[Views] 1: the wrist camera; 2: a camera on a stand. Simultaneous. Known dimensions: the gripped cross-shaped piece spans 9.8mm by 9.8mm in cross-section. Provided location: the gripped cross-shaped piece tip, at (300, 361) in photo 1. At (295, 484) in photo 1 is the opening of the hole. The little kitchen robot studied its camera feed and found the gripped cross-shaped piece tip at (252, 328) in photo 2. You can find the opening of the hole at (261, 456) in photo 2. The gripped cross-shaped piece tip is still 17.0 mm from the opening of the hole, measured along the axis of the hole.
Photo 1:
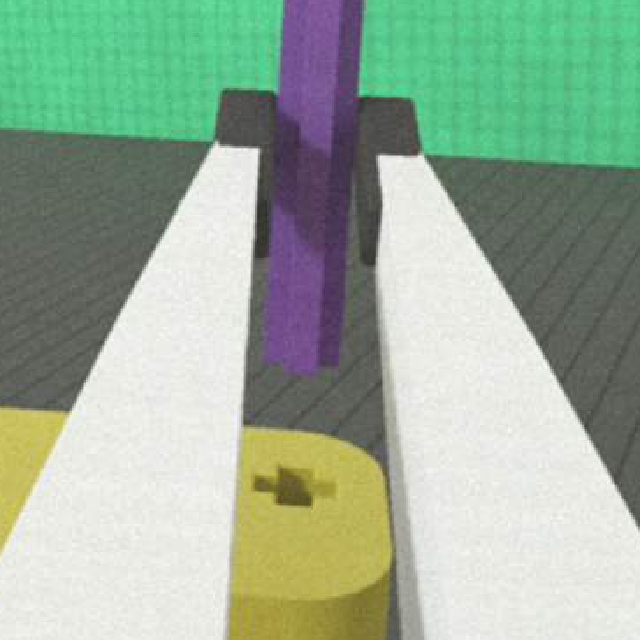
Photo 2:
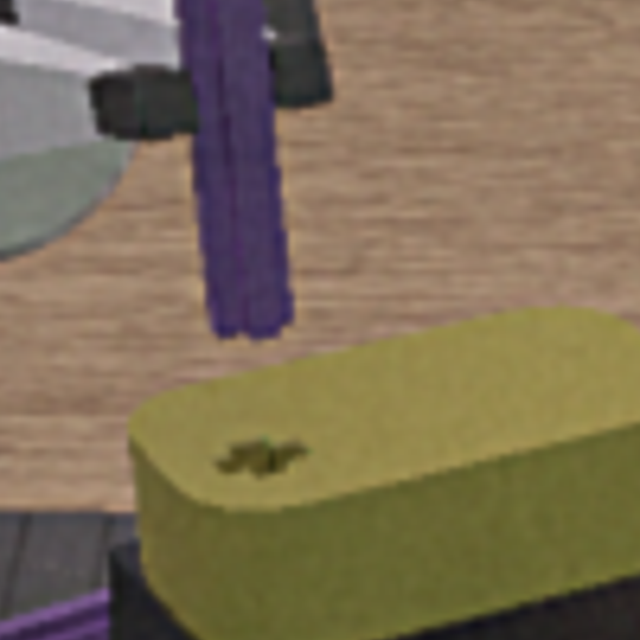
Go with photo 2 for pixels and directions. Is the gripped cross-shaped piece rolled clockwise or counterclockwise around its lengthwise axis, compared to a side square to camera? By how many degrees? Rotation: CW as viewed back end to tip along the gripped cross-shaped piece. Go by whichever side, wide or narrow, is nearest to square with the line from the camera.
Hard to tell from this view: probably between 2.0° clockwise and 35.0° counterclockwise. I'd look again from closer, or from another side.

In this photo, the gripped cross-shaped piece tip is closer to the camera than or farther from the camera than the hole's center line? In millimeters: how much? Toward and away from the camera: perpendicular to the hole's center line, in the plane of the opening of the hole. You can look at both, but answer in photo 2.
0.5 mm closer

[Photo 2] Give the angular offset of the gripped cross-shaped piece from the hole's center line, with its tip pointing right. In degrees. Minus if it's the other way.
0.0

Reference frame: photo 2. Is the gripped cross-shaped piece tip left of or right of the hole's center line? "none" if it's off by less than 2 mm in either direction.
none
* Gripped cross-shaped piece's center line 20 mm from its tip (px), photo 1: (309, 212)
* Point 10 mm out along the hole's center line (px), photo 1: (299, 414)
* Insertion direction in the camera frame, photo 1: [-0.04, 0.97, 0.23]
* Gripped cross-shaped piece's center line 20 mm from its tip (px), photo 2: (236, 172)
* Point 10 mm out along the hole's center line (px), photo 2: (253, 381)
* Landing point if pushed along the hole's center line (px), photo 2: (266, 457)
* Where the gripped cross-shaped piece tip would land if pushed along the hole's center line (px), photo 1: (292, 481)

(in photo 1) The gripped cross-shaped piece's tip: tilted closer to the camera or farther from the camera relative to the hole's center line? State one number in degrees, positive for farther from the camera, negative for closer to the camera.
0.0

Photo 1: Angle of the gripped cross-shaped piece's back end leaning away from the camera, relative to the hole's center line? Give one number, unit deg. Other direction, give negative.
0.0
